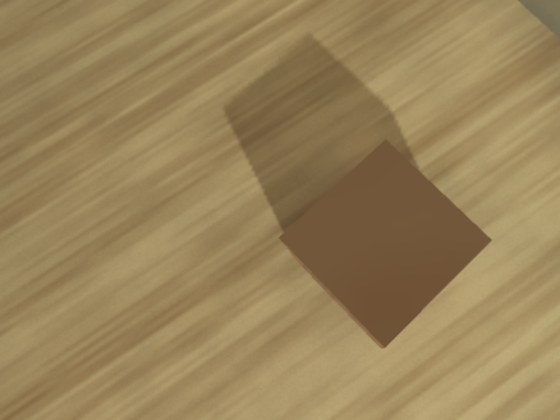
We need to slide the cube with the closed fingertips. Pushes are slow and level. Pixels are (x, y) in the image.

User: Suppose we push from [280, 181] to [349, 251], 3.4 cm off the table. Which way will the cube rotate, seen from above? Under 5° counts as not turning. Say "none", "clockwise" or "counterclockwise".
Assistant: counterclockwise
